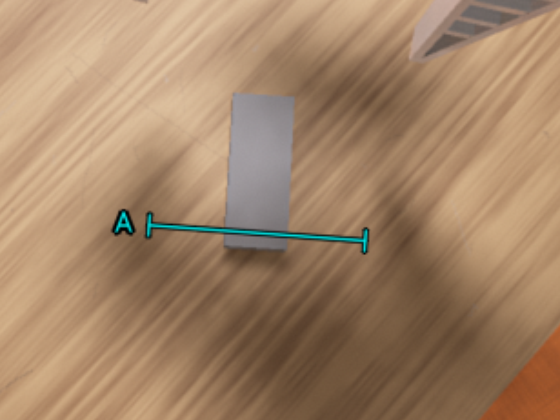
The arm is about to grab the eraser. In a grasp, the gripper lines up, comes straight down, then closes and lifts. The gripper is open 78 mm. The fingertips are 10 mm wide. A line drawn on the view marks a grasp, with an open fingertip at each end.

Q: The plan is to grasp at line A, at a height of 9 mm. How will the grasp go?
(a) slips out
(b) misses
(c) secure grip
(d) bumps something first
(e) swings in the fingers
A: c
